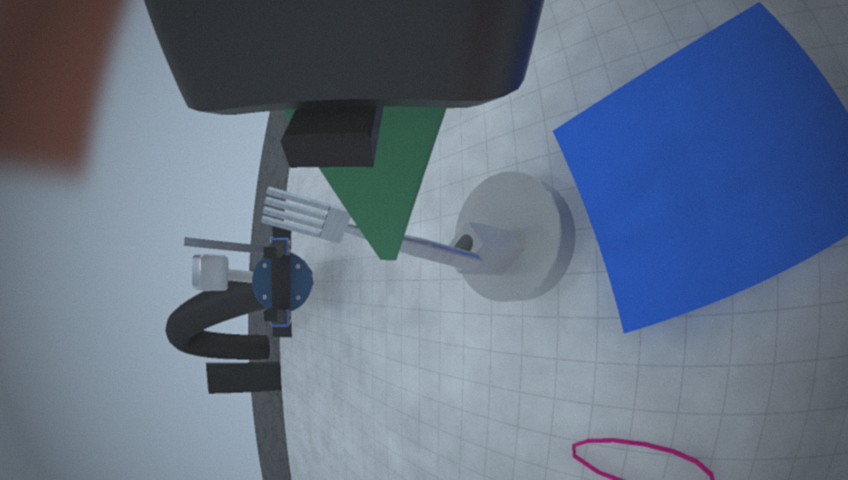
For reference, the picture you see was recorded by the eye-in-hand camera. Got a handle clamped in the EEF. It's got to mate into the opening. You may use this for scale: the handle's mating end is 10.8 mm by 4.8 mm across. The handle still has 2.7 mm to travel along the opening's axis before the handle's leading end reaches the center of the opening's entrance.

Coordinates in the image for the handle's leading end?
(479, 263)
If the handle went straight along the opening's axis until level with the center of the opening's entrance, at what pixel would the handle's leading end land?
(482, 263)
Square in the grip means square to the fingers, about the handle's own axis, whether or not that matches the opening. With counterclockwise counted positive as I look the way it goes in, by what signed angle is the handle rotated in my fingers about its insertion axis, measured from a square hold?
18°
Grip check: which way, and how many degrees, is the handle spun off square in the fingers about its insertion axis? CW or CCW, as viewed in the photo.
CCW 18°
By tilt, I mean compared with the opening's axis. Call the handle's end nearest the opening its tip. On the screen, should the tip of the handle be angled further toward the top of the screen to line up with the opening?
Yes
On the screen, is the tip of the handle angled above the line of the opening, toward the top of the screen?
No
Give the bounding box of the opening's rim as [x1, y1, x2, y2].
[452, 234, 473, 260]
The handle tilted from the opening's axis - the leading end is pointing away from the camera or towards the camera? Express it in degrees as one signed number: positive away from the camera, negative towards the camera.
-17
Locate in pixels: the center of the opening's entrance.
(462, 247)
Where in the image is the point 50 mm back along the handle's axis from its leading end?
(390, 239)
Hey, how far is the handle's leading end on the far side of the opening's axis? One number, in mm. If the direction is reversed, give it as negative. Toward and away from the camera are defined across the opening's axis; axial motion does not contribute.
-15.6
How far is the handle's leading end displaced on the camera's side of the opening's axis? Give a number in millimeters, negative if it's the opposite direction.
15.6
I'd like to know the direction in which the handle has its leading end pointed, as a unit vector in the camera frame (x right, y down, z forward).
[0.89, 0.25, 0.38]
